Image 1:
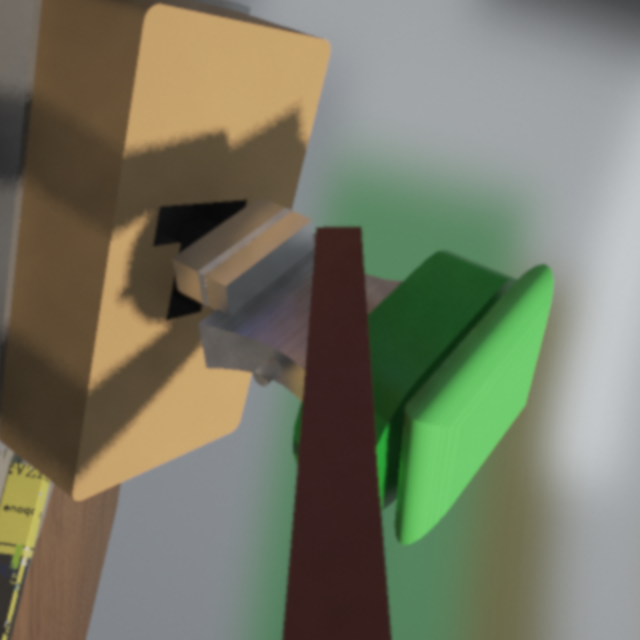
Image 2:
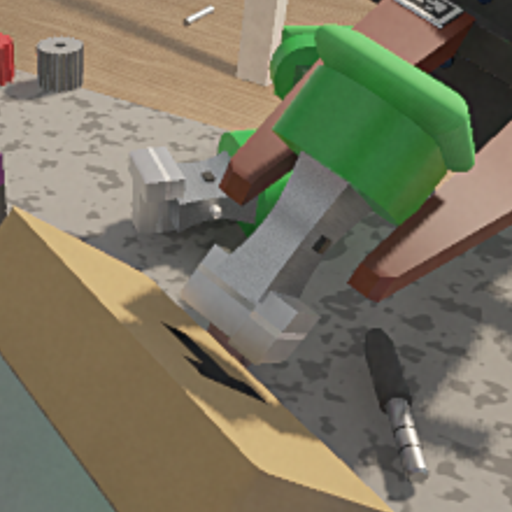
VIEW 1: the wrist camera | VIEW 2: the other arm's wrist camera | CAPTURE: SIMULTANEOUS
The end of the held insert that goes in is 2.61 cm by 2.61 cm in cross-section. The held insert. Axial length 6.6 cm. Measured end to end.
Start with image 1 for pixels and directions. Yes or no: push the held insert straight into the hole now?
No. Twist the held insert 25° clockwise, as seen from its rear end. Then push it straight in.
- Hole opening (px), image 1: x=195, y=261
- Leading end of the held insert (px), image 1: x=222, y=275
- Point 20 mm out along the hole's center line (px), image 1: x=264, y=297
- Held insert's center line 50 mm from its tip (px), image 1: x=422, y=376
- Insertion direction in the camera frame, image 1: [-0.80, -0.42, 0.42]
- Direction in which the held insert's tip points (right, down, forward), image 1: [-0.81, -0.41, 0.41]
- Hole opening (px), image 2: x=203, y=357
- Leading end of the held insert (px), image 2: x=226, y=330
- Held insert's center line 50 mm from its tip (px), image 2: x=367, y=147
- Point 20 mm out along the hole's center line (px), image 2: x=256, y=289
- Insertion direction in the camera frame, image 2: [-0.56, 0.78, 0.28]
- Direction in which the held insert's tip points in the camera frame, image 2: [-0.56, 0.77, 0.30]
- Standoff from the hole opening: 8.4 mm
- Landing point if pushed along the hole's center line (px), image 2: x=204, y=358
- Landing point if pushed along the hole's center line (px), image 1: x=194, y=260
